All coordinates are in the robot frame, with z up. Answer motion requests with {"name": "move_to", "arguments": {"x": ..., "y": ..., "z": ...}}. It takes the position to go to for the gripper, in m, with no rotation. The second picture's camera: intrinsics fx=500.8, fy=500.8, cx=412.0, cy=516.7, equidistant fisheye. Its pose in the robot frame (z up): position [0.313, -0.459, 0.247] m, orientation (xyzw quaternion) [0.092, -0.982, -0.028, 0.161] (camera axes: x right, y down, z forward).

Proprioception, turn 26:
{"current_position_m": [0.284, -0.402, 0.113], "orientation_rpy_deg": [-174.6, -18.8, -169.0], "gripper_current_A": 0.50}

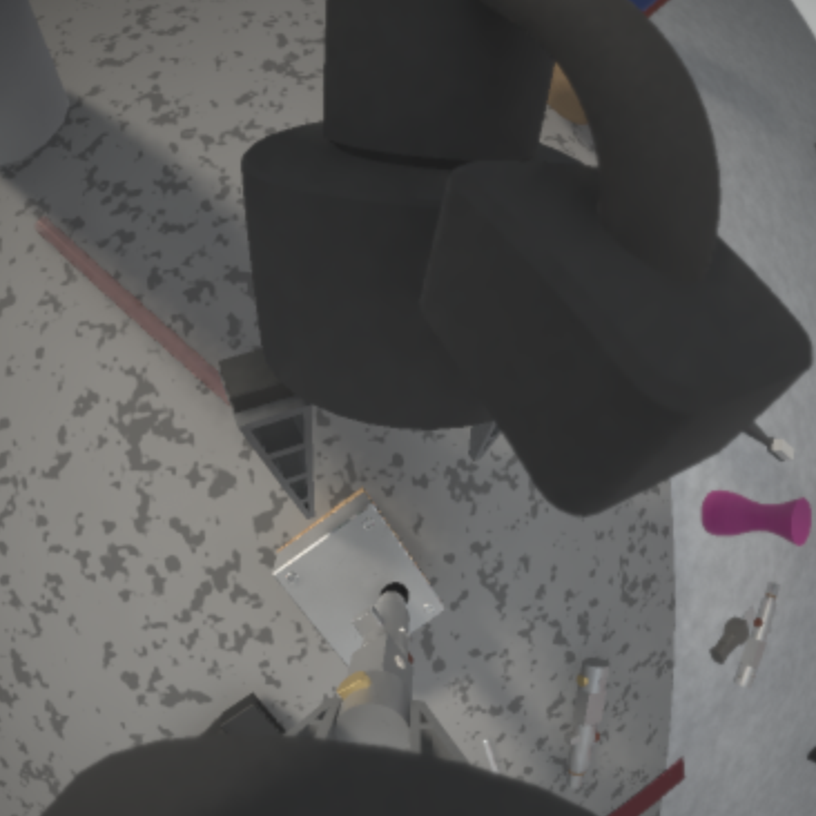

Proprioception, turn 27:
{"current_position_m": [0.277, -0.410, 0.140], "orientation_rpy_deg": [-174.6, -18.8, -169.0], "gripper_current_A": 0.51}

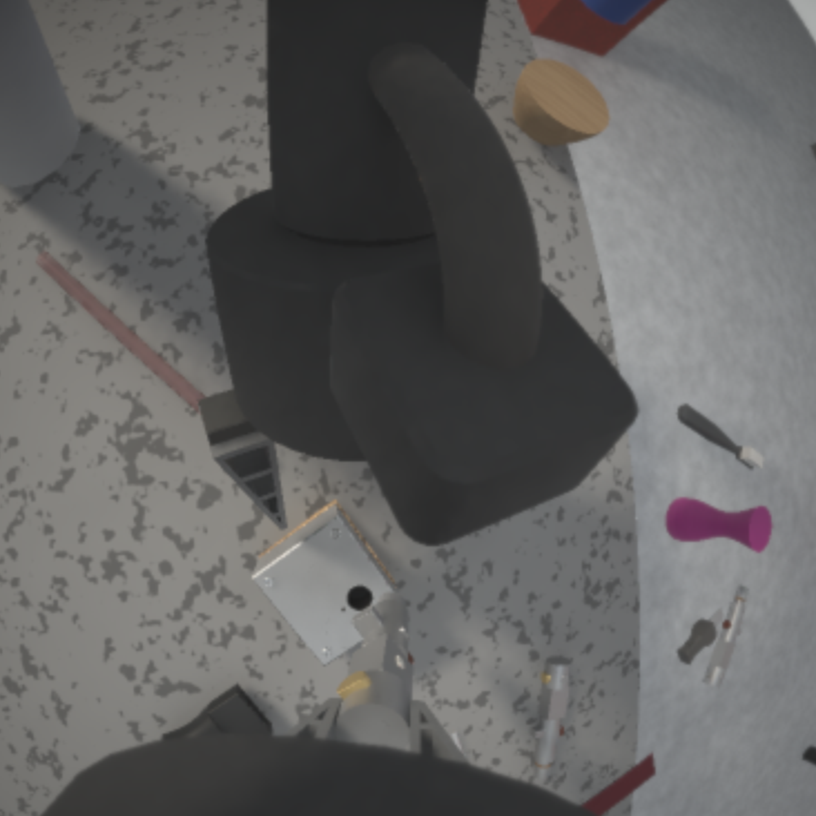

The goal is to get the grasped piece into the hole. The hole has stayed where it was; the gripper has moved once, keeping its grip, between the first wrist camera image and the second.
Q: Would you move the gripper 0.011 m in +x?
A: {"name": "move_to", "arguments": {"x": 0.288, "y": -0.410, "z": 0.140}}

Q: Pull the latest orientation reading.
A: [-174.6, -18.8, -169.0]
